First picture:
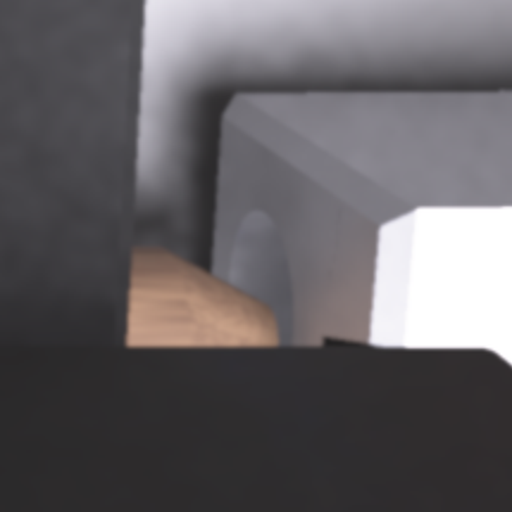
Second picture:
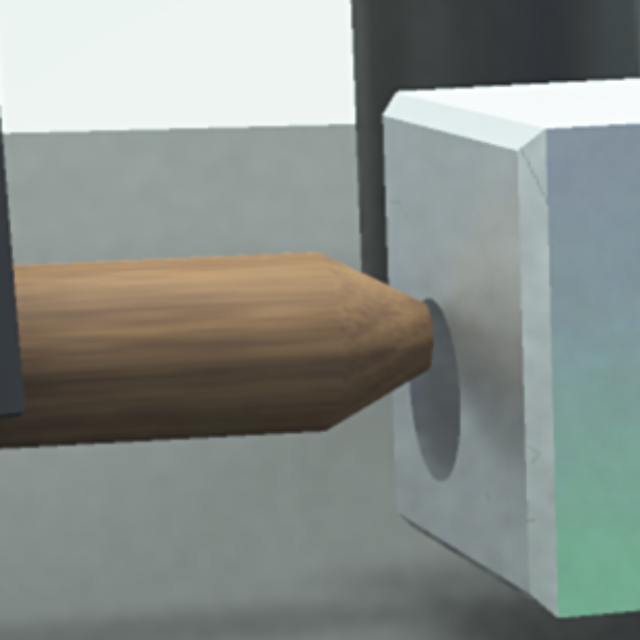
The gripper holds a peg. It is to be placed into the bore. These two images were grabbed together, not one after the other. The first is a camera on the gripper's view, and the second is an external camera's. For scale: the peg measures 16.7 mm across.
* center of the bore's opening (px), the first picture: (259, 300)
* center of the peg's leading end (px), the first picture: (264, 337)
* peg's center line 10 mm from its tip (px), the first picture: (159, 336)
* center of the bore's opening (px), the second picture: (434, 390)
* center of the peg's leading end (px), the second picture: (424, 336)
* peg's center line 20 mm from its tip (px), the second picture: (215, 347)
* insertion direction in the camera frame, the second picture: [0.96, -0.08, 0.26]
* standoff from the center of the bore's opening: 1 mm
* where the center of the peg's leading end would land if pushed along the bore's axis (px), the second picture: (437, 335)
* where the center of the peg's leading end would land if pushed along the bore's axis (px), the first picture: (278, 337)
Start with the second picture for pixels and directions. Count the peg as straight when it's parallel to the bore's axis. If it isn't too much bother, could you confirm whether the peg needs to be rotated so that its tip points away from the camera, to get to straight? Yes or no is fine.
Yes
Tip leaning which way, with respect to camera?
Toward the camera.
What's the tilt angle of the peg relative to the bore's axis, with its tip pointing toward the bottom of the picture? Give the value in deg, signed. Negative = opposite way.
1
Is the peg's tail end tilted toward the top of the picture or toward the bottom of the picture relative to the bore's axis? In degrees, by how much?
1 degree up
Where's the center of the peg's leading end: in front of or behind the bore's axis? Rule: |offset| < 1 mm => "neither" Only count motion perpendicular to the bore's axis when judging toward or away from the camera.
in front
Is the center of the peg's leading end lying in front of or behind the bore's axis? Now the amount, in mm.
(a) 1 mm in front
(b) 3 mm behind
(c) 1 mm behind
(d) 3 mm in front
d
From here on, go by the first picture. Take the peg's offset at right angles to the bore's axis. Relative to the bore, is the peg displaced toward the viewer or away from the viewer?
Toward the viewer
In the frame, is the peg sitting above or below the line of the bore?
Below
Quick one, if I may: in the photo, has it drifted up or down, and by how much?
Down, 4 mm
